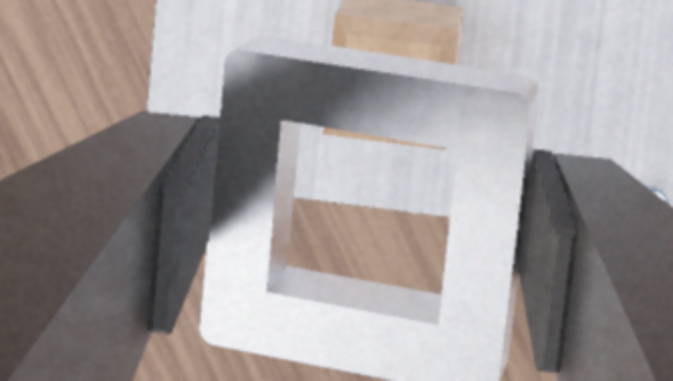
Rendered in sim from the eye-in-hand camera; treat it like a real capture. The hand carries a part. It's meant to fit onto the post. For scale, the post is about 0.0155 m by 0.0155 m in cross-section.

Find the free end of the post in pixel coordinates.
(388, 86)
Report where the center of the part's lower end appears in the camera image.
(377, 199)
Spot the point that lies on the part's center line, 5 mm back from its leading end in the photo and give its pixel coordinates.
(364, 216)
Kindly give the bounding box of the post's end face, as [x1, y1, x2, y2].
[337, 34, 440, 137]
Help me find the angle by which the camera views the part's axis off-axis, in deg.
22
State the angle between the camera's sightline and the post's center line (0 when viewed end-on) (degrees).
15
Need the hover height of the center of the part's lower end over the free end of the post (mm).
41.7
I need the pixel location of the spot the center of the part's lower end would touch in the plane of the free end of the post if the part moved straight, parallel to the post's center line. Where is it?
(412, 89)
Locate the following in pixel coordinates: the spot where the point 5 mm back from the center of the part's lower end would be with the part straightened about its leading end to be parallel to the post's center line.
(371, 217)
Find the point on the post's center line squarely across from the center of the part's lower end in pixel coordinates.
(345, 194)
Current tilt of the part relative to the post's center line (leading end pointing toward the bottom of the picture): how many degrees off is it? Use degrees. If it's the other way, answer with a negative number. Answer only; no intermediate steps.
1
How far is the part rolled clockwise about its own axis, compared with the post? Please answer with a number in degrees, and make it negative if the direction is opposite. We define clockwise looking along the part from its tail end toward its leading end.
0
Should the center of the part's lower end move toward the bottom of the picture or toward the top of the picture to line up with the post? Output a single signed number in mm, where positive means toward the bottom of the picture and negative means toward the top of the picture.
-0.4
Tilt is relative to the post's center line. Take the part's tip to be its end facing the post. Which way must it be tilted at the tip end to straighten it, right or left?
left
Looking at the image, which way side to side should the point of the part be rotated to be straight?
Left
